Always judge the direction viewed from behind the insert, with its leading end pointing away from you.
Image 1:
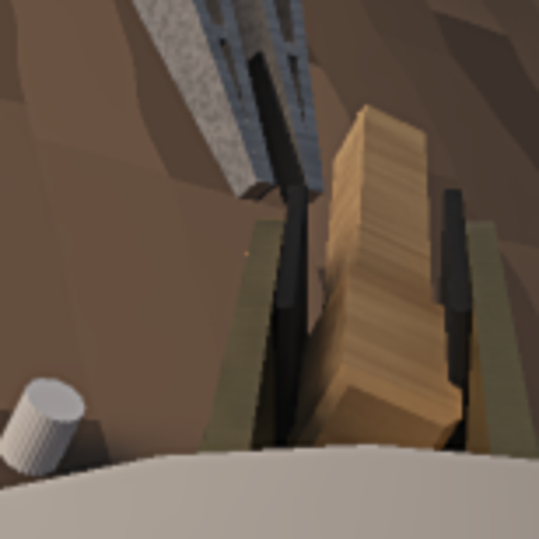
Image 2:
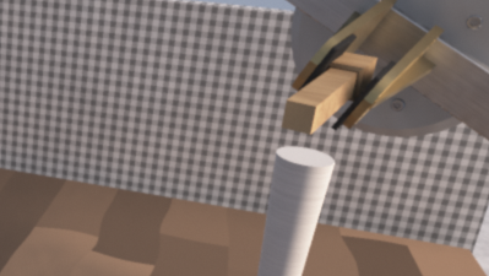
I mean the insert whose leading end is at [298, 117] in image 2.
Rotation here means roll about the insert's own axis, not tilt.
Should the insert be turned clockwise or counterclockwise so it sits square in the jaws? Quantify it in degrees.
counterclockwise, 26 deg
